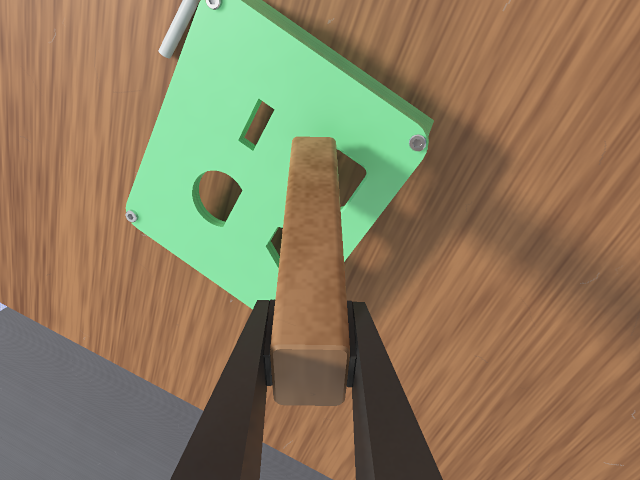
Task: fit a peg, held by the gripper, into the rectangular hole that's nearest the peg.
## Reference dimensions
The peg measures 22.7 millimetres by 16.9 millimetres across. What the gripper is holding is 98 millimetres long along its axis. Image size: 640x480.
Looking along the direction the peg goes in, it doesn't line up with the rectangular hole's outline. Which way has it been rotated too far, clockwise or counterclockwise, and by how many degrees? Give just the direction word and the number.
counterclockwise 28
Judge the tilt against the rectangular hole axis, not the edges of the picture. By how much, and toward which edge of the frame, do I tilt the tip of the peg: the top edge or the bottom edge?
13° toward the bottom edge
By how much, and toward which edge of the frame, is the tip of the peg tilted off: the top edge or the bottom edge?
13° toward the top edge
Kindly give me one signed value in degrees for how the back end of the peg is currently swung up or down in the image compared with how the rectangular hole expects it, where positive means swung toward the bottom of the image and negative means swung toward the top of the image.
+13°
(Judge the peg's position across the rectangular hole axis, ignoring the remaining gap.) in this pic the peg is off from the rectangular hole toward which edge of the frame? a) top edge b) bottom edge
a
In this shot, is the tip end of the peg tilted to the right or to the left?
It's tilted to the left.
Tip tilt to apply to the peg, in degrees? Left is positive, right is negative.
-16°
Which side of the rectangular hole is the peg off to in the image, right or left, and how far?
Left, 7 mm
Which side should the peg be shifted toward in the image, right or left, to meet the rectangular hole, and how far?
Right, 7 mm
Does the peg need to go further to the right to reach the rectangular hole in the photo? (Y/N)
Y
